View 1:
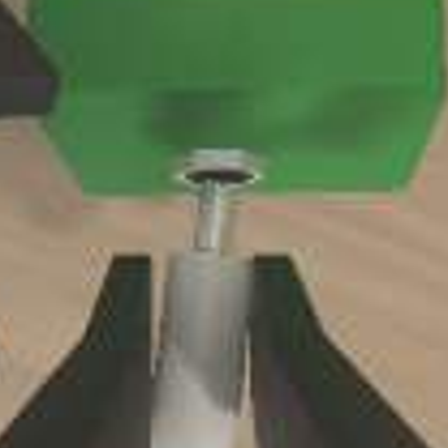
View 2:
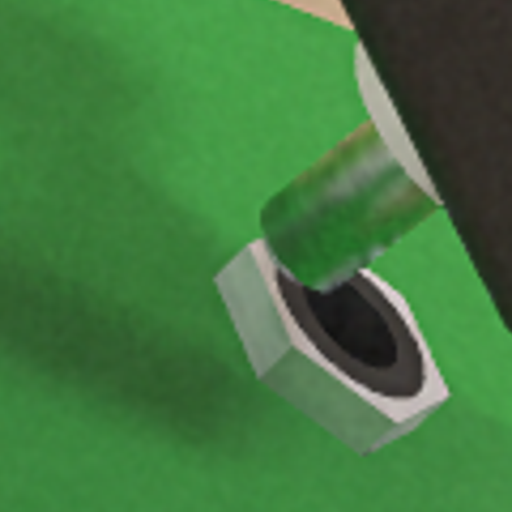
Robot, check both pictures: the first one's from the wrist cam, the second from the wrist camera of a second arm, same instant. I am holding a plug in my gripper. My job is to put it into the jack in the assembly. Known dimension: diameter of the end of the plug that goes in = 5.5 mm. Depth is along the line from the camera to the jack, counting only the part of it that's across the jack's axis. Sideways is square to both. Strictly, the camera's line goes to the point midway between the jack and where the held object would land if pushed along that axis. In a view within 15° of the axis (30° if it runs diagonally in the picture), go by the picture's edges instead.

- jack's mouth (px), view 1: (219, 177)
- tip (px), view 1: (220, 183)
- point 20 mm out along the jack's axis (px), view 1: (219, 312)
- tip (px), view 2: (290, 253)
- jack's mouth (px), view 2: (350, 320)
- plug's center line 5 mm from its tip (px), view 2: (361, 197)
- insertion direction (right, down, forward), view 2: [-0.64, 0.63, 0.43]
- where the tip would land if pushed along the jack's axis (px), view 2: (258, 284)
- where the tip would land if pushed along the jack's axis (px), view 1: (220, 166)
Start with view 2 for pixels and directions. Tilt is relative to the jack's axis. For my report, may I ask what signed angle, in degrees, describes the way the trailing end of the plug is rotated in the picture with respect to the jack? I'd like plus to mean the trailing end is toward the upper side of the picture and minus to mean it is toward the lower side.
-4.8°
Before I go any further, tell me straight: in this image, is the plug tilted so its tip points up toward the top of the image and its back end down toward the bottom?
Yes
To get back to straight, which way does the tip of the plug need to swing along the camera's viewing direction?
Toward the camera
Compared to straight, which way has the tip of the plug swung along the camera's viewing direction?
Away from the camera
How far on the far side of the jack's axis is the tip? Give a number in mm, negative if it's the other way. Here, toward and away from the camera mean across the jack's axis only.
-4.8
